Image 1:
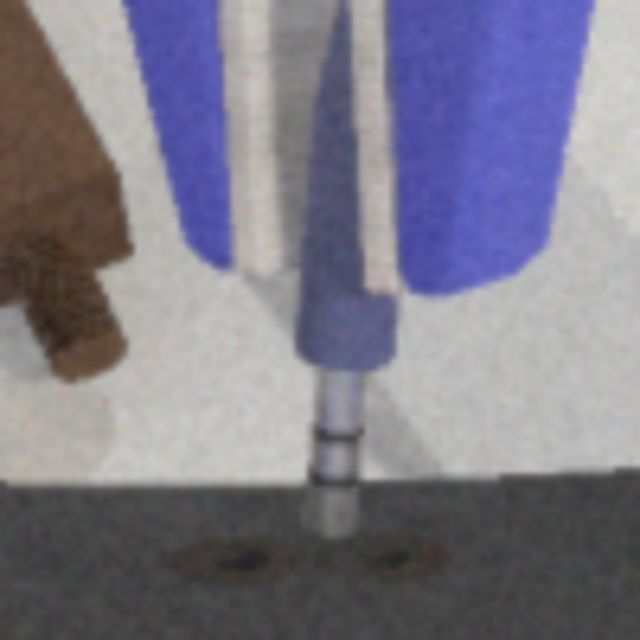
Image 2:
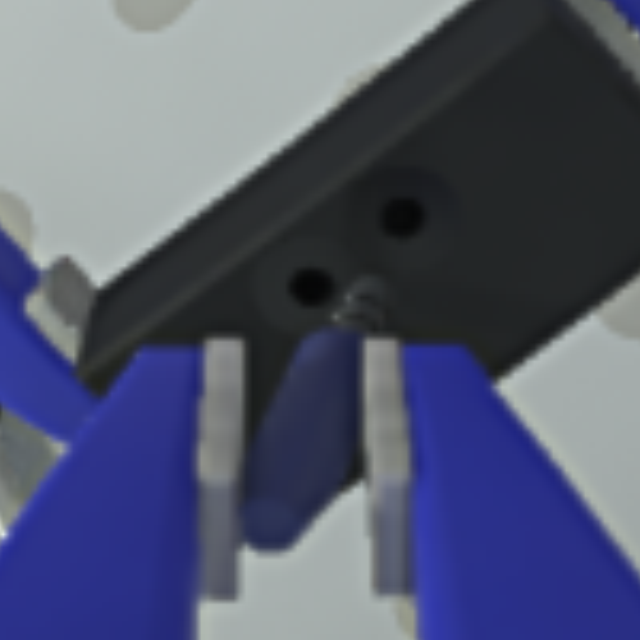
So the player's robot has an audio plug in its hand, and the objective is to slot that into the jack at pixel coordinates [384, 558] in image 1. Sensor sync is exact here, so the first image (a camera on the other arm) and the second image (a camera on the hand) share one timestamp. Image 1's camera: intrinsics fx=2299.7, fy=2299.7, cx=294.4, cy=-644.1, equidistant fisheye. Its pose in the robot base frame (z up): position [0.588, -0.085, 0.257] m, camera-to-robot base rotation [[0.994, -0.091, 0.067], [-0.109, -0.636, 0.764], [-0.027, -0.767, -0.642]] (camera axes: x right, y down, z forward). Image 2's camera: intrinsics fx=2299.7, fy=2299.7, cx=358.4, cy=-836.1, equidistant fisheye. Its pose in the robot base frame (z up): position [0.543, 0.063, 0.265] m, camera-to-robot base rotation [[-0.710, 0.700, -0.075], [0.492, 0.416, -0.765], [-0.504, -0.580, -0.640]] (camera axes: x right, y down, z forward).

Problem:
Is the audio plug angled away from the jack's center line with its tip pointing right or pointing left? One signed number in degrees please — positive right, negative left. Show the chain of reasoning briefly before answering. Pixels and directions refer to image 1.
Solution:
Tip at (328, 531)
20 mm back along its center line: (351, 269)
If it were straight, that would be at (323, 257)
The difference has a component of 28.5 px right
At about 15.16 px/mm, that's 28.5 / 15.16 = 1.9 mm
Its tail end leans asin(1.9 / 20) = 5° that way, so its tip points left
=> -5
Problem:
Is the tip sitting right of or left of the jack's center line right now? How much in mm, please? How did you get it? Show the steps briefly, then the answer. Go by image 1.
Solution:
Tip at (328, 531), jack at (384, 558)
Gap along the axis ≈ 0.8 mm
Pushed straight in, it lands at (329, 542)
Its miss has a component of 55.1 px left
Scale that way ≈ 14.88 px/mm
Offset = 55.1 / 14.88 = 3.7 mm
=> 3.7 mm left
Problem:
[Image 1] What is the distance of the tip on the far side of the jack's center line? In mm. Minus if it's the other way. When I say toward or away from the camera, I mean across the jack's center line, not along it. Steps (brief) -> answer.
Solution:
Image 1: tip at (328, 531), jack at (384, 558)
Image 2: tip at (373, 293), jack at (312, 287)
Let g be the gap along the axis, d the offset away from image 1's camera, and s the offset to the right in image 1
s ≈ -3.7 mm
In image 1 it looks 1.9 mm out along the axis: 0.93 g + 0.37 d = 1.9
In image 2 it looks 4.9 mm across the axis (right is positive): 0.72 d - 0.69 s = 4.9
Solving: g = 0.7 mm, d = 3.3 mm
=> 3.3
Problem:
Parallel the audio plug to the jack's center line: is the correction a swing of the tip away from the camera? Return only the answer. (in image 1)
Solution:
no
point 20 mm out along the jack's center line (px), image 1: (379, 279)
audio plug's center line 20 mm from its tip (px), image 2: (324, 402)
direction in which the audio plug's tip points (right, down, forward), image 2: [0.18, 0.06, 0.98]
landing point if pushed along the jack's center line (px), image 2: (373, 288)
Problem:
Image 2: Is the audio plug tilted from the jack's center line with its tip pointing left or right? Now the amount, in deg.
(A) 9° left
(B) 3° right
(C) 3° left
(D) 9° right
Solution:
D
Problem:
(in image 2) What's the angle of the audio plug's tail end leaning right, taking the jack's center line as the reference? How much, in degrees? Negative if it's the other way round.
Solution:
-9
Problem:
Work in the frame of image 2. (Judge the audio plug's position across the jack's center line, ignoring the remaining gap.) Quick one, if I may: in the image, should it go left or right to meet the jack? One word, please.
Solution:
left
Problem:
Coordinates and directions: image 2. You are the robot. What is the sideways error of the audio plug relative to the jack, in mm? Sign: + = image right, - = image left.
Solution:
+4.9 mm
